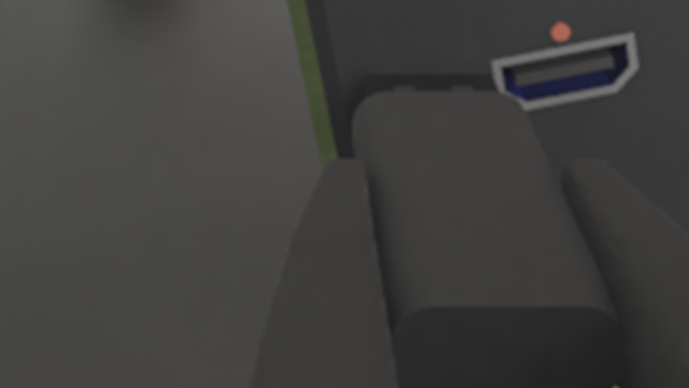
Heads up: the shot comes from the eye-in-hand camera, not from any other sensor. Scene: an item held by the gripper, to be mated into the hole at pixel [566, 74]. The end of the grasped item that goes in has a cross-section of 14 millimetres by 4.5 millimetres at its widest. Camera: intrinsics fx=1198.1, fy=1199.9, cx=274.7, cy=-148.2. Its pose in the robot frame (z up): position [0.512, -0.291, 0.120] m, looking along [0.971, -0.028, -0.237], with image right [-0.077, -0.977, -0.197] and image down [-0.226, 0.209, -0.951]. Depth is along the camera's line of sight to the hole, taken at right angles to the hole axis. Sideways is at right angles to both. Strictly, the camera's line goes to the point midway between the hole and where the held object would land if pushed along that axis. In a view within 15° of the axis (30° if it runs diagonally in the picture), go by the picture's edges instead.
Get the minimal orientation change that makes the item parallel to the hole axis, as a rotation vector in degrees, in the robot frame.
[0, -1, 2]

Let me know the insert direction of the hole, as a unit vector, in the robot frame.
[1.00, -0.04, 0.00]

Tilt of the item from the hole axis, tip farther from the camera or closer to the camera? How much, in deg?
Farther, 1°

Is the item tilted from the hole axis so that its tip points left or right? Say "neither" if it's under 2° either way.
neither

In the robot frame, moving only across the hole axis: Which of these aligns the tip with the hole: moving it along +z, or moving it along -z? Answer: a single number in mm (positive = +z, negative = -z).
-2

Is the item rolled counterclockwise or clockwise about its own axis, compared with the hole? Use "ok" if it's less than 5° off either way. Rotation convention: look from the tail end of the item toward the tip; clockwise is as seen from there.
Clockwise

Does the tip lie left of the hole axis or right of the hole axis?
Left

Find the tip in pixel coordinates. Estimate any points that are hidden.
(428, 91)

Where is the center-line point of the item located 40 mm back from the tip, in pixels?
(490, 303)

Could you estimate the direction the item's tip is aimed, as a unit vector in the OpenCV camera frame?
[0.00, -0.23, 0.97]

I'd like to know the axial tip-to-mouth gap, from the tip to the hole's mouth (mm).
2 mm

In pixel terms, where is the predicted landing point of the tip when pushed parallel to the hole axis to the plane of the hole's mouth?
(426, 85)

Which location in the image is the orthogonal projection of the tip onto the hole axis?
(570, 79)

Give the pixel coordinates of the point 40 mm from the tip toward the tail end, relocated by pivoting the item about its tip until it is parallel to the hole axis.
(507, 307)
